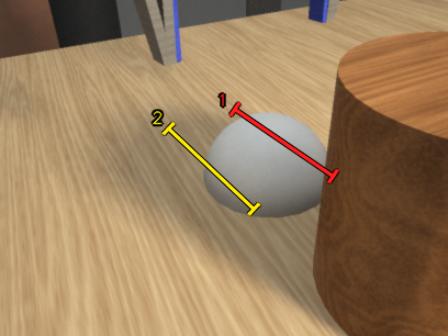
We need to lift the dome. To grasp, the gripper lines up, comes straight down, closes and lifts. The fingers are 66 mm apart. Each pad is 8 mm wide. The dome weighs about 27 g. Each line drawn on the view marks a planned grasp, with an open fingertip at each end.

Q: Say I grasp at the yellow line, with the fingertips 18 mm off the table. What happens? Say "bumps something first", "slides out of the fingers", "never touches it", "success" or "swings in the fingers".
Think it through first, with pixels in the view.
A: Open fingertips: [168, 128] and [253, 209]
Way in: clear.
Between the pads: nothing. They close 5 mm to the side of it.
Answer: never touches it
